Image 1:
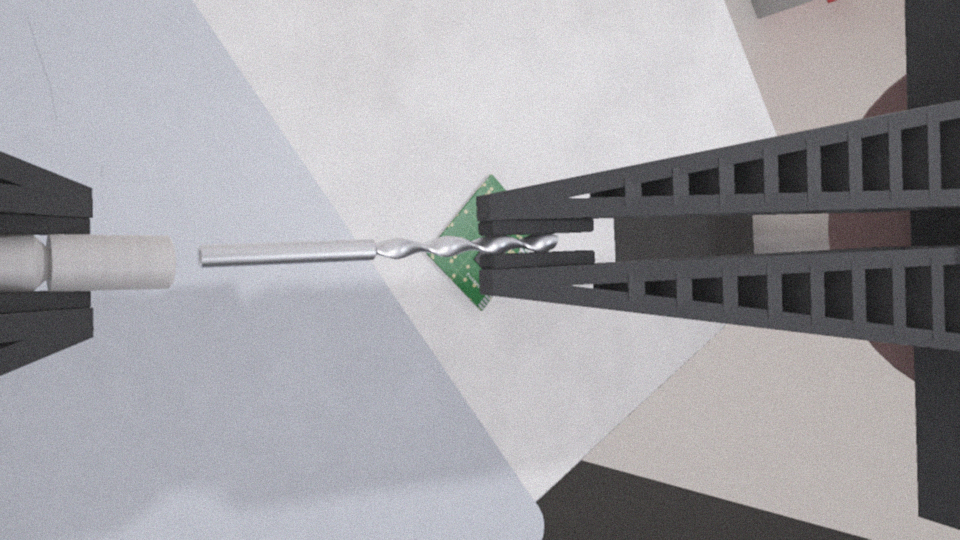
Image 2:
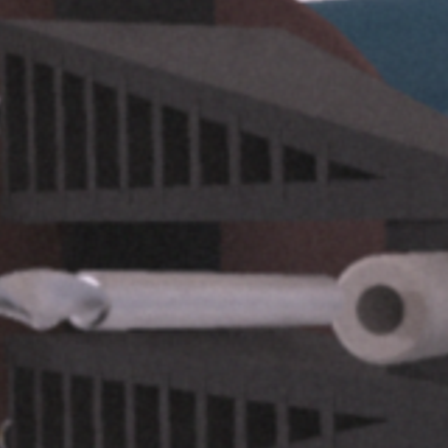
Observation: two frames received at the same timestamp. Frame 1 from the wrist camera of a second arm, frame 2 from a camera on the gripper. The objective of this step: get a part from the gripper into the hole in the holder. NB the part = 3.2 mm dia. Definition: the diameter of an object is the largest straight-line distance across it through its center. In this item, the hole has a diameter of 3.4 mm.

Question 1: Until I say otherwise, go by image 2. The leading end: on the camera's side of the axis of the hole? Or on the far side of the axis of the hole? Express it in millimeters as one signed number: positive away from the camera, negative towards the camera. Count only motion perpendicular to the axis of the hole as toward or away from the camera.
2.4
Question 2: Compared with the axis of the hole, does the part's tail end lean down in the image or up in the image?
Up
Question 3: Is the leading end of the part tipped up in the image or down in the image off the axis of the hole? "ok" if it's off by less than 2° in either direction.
Down
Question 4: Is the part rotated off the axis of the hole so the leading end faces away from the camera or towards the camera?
Towards
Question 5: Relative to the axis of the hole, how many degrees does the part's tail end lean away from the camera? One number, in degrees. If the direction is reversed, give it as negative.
10
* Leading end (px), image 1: (198, 256)
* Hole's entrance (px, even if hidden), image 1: (169, 262)
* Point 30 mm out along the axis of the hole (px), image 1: (373, 261)
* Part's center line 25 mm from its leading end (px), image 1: (379, 249)
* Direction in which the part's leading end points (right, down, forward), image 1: [-0.92, 0.05, -0.40]
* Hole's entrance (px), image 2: (380, 310)
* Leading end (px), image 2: (326, 300)
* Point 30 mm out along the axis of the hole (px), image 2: (175, 333)
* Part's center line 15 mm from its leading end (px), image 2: (185, 300)
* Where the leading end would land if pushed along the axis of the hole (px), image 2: (343, 298)
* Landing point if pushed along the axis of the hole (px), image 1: (174, 256)
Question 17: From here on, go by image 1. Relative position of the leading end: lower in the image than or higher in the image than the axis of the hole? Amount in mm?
0.7 mm higher
